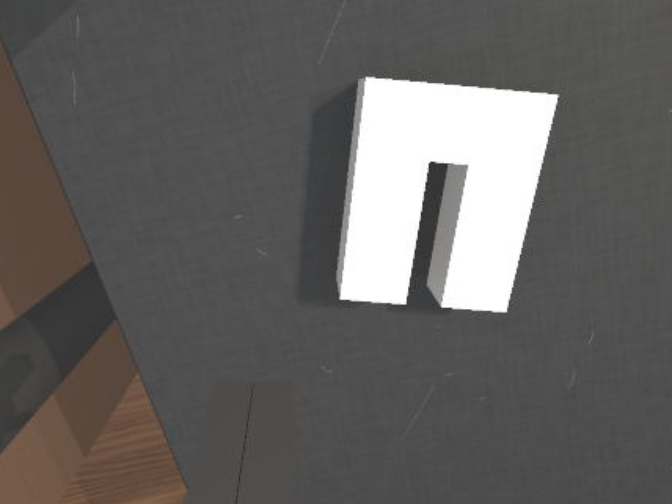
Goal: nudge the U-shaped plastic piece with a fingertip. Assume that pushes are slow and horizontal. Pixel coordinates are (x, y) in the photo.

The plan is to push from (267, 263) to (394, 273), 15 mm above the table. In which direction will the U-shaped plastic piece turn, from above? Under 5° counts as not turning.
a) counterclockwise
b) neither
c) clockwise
a
